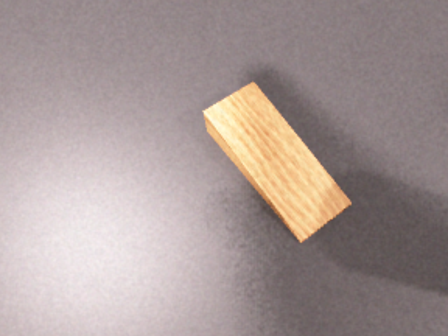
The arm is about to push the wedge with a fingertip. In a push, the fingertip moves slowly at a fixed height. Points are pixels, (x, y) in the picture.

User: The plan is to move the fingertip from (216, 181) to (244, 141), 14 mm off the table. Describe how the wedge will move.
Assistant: It slides, and turns clockwise by about 15° (seen from above).
